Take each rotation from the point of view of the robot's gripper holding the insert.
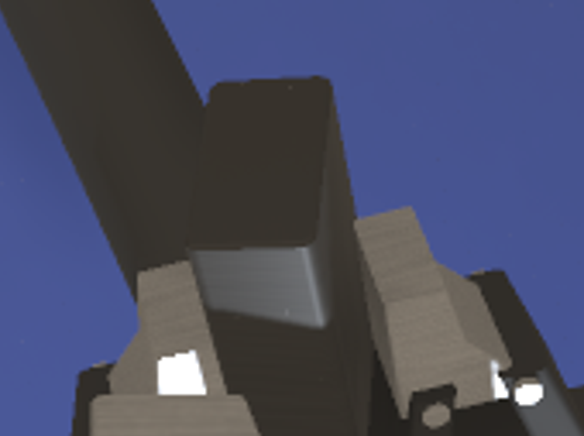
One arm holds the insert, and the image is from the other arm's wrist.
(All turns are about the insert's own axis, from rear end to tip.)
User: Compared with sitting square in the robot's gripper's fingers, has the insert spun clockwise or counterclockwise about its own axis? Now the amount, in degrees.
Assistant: counterclockwise, 18 degrees
